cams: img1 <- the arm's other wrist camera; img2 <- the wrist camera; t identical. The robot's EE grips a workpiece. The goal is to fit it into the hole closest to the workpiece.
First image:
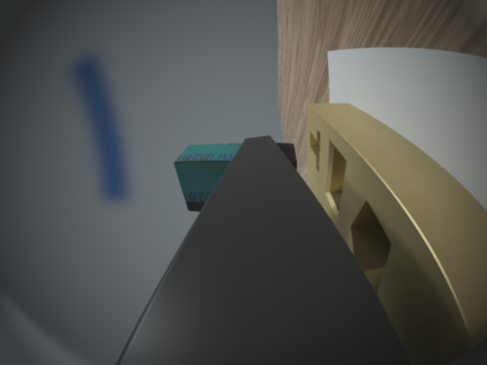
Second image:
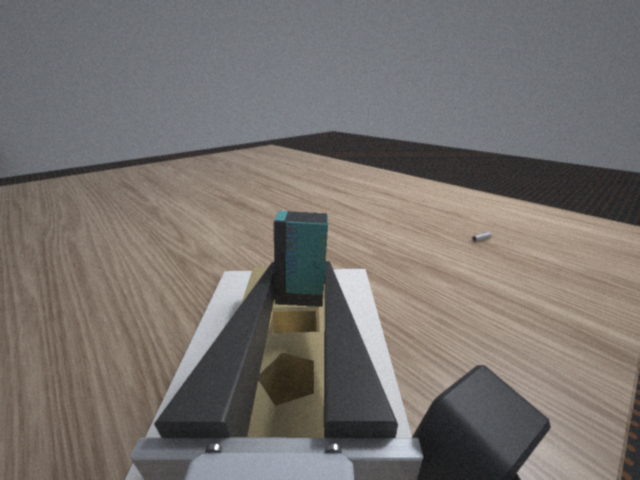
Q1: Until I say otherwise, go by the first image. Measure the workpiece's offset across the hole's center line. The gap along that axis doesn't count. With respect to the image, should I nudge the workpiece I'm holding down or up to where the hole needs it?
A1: down

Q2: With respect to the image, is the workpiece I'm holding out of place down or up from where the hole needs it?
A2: up

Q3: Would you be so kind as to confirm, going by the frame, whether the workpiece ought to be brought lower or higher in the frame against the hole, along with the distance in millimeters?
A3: Lower, 2 mm

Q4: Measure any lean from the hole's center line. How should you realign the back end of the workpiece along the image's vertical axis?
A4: Tilt it down

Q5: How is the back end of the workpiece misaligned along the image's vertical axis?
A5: Tilted up

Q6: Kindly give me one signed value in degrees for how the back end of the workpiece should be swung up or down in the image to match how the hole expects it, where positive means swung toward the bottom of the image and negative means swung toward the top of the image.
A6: +6°

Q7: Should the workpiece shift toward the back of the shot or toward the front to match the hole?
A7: Toward the back

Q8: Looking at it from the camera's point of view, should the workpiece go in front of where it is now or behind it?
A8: behind

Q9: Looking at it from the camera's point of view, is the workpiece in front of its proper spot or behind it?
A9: front

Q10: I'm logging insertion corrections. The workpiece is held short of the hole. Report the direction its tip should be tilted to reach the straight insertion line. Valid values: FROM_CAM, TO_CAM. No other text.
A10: FROM_CAM

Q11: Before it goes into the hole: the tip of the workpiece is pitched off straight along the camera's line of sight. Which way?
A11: Toward the lens

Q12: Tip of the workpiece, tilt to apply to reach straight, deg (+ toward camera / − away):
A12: -2°
